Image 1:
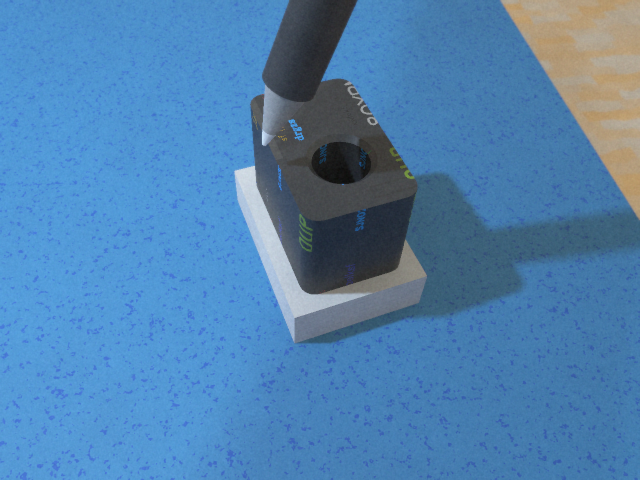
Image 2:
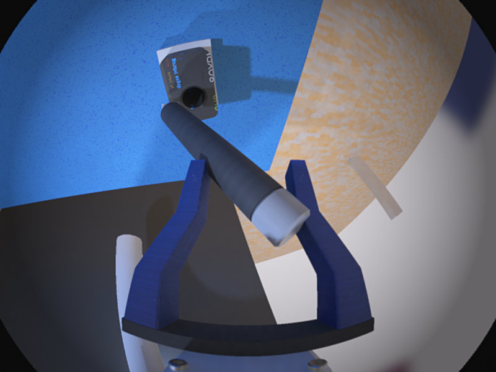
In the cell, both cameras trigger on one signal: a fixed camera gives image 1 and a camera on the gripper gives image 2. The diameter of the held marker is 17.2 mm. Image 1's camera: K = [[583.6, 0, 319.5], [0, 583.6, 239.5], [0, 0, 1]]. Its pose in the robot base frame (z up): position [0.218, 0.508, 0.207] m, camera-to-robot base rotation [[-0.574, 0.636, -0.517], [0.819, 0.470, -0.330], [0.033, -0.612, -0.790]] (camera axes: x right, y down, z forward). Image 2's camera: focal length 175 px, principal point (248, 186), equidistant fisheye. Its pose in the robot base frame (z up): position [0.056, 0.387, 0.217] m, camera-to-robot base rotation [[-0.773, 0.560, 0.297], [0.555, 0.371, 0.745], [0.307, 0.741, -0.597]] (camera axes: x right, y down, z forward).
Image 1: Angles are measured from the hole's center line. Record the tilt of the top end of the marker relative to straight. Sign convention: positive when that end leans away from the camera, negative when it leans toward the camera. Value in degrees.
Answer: 7°
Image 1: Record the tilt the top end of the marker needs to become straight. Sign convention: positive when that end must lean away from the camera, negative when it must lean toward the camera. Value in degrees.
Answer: -7°
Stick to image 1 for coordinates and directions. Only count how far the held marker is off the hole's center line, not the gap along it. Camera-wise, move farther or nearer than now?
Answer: Farther
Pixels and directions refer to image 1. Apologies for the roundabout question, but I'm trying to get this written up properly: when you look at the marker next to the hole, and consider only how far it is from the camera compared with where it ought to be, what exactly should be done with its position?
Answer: Move it farther from the camera
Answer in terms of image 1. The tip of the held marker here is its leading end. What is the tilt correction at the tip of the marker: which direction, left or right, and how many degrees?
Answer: Right, 20°
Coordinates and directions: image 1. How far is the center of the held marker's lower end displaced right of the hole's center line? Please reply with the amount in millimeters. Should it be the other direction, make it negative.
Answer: -26.4
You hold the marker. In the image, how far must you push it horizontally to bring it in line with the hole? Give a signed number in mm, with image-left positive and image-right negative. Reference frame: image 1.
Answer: -26.4 mm
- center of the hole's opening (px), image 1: (341, 158)
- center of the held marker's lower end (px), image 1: (264, 144)
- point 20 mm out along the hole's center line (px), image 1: (345, 113)
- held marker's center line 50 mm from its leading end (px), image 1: (321, 5)
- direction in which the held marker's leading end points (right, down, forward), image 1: [-0.38, 0.66, 0.65]
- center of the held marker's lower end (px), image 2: (163, 104)
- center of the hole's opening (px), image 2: (193, 98)
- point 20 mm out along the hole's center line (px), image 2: (195, 107)
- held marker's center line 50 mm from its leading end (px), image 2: (184, 125)
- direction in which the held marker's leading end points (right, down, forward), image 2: [-0.63, -0.61, 0.48]
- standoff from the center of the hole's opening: 9.6 mm
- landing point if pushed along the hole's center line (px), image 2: (164, 100)
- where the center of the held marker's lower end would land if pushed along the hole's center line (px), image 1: (265, 164)
